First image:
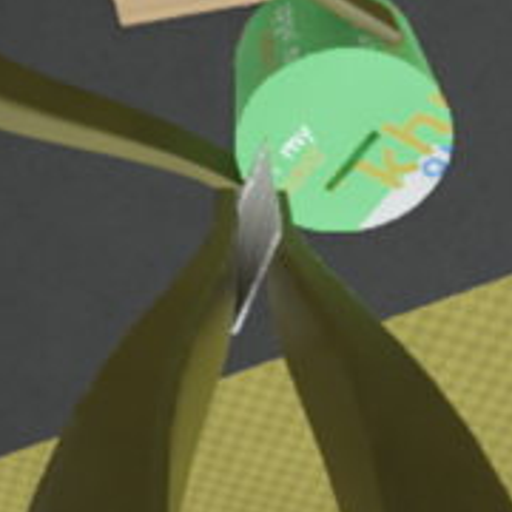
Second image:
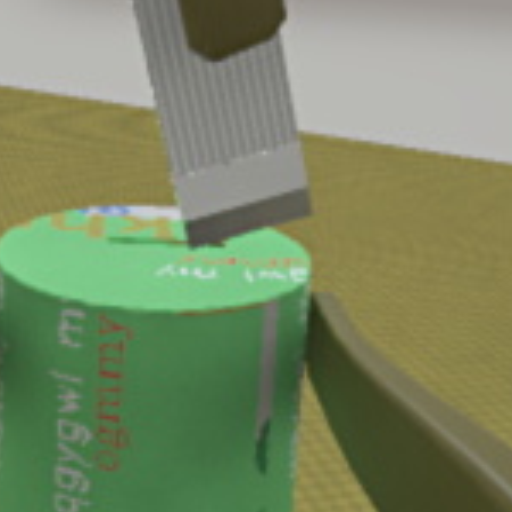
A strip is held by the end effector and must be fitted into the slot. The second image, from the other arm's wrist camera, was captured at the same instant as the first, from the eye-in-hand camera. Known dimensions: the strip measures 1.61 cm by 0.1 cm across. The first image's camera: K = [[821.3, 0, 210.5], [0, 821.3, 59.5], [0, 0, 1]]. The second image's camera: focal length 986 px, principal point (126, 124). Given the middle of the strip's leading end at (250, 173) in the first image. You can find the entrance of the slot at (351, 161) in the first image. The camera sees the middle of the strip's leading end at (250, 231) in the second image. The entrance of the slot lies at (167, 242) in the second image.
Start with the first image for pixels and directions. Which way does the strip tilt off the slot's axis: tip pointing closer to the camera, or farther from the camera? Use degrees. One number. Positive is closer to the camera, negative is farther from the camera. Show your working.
Tip at (250, 173)
50 mm back along its center line: (256, 277)
If it were straight, that would be at (256, 369)
The difference has a component of 79.9 px closer to the camera
At about 5.32 px/mm, that's 79.9 / 5.32 = 15.0 mm
Its rear end leans asin(15.0 / 50) = 17° that way, so its tip points farther from the camera
Answer: -17
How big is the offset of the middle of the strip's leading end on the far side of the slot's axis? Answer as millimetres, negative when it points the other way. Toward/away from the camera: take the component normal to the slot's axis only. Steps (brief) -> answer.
The first image: tip at (250, 173), slot at (351, 161)
The second image: tip at (250, 231), slot at (167, 242)
Let g be the gap along the axis, d the offset away from the first image's camera, and s the offset to the right in the first image
s ≈ -20.7 mm
In the first image it looks -1.8 mm out along the axis: 0.56 g + 0.82 d + 0.09 s = -1.8
In the second image it looks 1.9 mm out along the axis: 0.95 g + 0.21 d + 0.22 s = 1.9
Solving: g = 8.0 mm, d = -5.4 mm
Answer: -5.4
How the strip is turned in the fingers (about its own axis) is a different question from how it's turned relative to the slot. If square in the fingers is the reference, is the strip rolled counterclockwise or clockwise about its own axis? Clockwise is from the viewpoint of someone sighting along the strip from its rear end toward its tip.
Clockwise
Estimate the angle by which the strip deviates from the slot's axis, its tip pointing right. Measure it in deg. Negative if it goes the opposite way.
-2
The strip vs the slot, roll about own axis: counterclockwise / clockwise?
Counterclockwise
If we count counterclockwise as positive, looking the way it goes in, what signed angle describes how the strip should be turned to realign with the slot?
-10°
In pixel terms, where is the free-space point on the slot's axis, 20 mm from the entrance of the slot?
(365, 221)
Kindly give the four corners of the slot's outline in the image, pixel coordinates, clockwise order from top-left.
(372, 130), (380, 134), (331, 192), (324, 188)
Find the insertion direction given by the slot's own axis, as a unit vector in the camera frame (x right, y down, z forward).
[0.02, -0.45, 0.89]
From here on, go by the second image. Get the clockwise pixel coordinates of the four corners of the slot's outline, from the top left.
(109, 237), (226, 242), (227, 246), (108, 242)
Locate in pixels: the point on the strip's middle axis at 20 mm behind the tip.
(220, 81)
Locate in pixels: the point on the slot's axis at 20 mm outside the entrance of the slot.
(174, 106)
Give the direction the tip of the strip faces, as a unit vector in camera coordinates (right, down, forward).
[0.22, 0.91, 0.35]
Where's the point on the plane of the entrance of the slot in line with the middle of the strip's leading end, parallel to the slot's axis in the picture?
(246, 292)
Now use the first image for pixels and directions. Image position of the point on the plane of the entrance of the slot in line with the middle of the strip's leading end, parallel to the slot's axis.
(249, 151)
